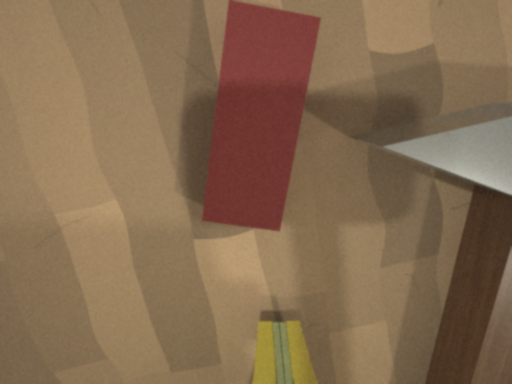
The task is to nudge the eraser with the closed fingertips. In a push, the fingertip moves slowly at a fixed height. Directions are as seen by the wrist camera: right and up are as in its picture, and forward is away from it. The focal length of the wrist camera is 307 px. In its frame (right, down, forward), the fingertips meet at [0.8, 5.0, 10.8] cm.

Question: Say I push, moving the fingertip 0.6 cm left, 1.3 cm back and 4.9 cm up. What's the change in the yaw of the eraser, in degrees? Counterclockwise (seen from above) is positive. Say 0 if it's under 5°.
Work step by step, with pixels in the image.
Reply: The push goes from [277, 334] to [262, 196].
In the image, it goes mostly up.
The center of mass is at [256, 125].
The push's line passes through the center of mass.
Pushing up, through the center of mass, slides it with almost no turn.
Answer: 0

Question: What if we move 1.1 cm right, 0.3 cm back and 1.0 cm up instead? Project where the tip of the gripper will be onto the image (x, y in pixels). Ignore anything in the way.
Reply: [309, 308]
